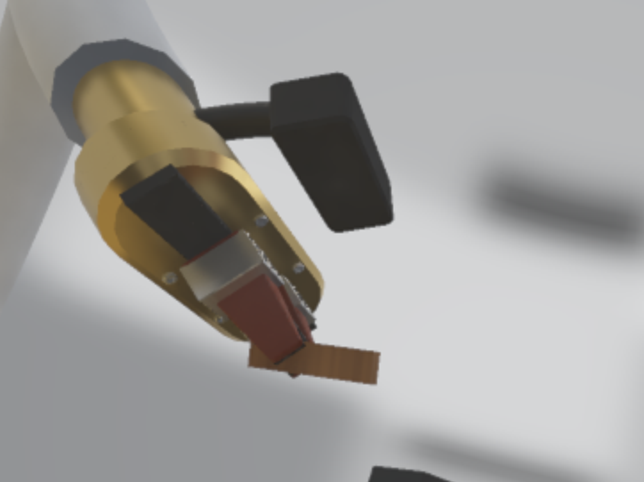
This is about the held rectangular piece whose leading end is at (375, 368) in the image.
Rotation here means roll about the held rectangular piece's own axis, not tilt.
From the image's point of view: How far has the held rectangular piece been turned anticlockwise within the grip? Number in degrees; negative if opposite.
+19
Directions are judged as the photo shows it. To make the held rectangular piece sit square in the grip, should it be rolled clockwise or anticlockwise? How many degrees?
19° clockwise
